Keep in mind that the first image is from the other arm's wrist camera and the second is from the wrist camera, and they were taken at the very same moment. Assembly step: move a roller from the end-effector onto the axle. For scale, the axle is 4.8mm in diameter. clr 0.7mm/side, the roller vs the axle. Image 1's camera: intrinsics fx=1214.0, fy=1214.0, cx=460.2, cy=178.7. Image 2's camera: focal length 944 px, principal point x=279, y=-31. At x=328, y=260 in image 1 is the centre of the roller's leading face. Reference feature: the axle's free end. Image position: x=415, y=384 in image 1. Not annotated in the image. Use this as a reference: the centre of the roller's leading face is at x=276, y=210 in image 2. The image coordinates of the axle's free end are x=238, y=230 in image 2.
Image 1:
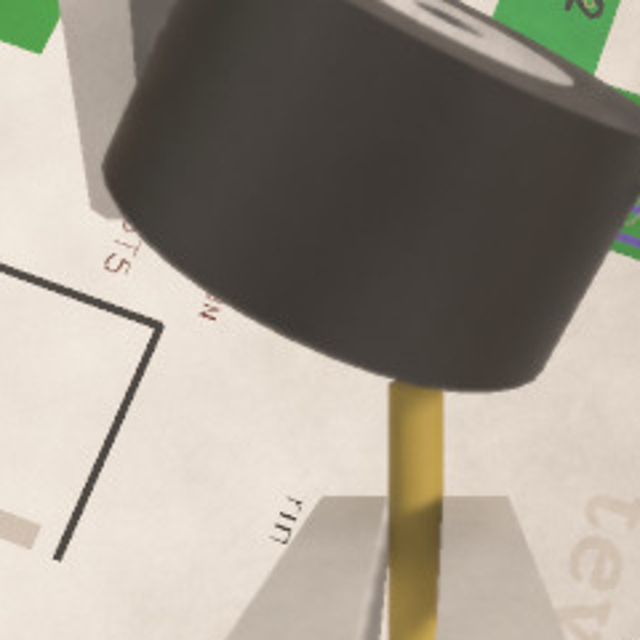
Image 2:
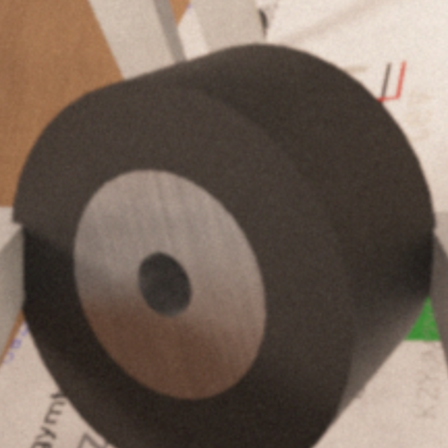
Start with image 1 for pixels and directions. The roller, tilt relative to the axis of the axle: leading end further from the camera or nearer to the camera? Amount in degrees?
14 deg further

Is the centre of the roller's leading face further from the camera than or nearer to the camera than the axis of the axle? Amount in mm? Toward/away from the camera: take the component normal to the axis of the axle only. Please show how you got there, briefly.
Image 1: leading end at x=328, y=260, axle at x=415, y=384
Image 2: leading end at x=276, y=210, axle at x=238, y=230
Let g be the gap along the axis, d the offset away from image 1's camera, and s the offset to the right in image 1
s ≈ -7.2 mm
In image 1 it looks 9.8 mm out along the axis: 0.98 g + 0.19 d + 0.01 s = 9.8
In image 2 it looks -2.5 mm out along the axis: 0.42 g + 0.81 d + 0.41 s = -2.5
Solving: g = 11.1 mm, d = -5.2 mm
Answer: 5.2 mm nearer

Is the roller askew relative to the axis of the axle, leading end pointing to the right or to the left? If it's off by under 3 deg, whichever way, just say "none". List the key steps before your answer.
Leading end at x=328, y=260
20 mm back along its center line: x=440, y=37
If it were straight, that would be at x=327, y=10
The difference has a component of 111.5 px to the right
At about 12.8 px/mm, that's 111.5 / 12.8 = 8.7 mm
Its tail end leans asin(8.7 / 20) = 26° that way, so its leading end points to the left
Answer: left

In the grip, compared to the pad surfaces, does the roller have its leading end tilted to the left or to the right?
left
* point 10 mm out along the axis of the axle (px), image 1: x=415, y=266
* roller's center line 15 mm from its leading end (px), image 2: x=203, y=258
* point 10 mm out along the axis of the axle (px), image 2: x=235, y=268
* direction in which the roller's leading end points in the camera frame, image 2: [0.48, -0.09, 0.87]
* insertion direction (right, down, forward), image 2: [-0.01, -0.16, 0.99]
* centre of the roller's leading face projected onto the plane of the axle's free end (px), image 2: x=276, y=173
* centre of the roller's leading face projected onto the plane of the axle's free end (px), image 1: x=328, y=397
